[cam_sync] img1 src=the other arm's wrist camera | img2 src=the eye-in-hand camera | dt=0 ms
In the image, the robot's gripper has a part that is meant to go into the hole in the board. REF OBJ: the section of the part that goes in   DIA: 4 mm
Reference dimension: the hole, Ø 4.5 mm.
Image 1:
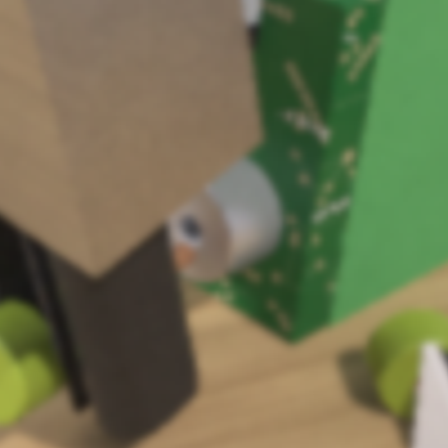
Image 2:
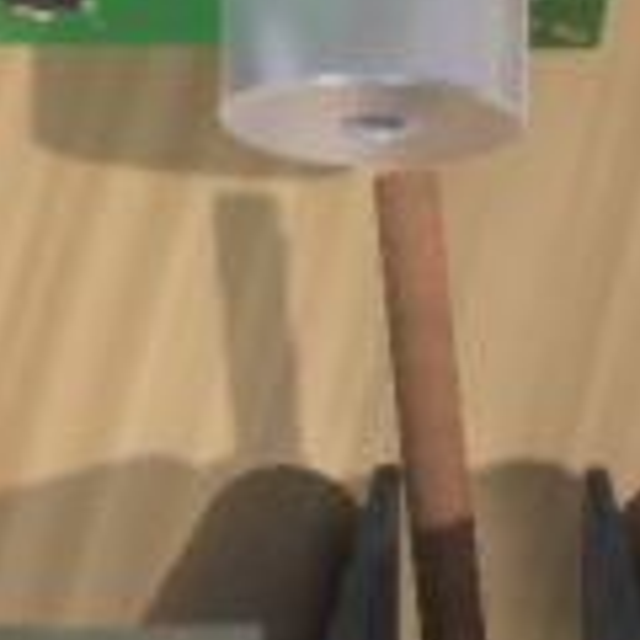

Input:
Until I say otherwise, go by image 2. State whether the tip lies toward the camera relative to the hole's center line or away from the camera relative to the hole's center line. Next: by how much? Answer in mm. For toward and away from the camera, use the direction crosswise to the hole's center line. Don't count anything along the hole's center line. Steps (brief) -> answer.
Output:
Image 2: tip at [404, 177], hole at [374, 128]
Image 1: tip at [185, 253], hole at [189, 229]
Let g be the gap along the axis, d the offset away from image 2's camera, and s the offset to the right in image 2
s ≈ 1.9 mm
In image 2 it looks 3.0 mm out along the axis: 0.96 g + 0.28 d = 3.0
In image 1 it looks 3.3 mm across the axis (down is positive): 0.68 d + 0.73 s = 3.3
Solving: g = 2.3 mm, d = 2.8 mm
Final answer: Away, 2.8 mm
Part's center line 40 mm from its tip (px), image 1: [16, 357]
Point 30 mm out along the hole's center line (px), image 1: [51, 292]
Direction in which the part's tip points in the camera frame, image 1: [0.67, -0.33, 0.66]
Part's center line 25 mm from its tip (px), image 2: [446, 571]
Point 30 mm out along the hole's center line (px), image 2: [369, 615]
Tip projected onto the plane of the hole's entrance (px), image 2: [404, 141]
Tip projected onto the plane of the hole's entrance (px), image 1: [195, 248]
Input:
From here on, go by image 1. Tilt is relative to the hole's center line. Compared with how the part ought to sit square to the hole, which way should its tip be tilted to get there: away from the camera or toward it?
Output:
Toward it
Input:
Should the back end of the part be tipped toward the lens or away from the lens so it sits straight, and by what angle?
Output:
Away from the lens, 4°
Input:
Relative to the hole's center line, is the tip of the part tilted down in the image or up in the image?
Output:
Up
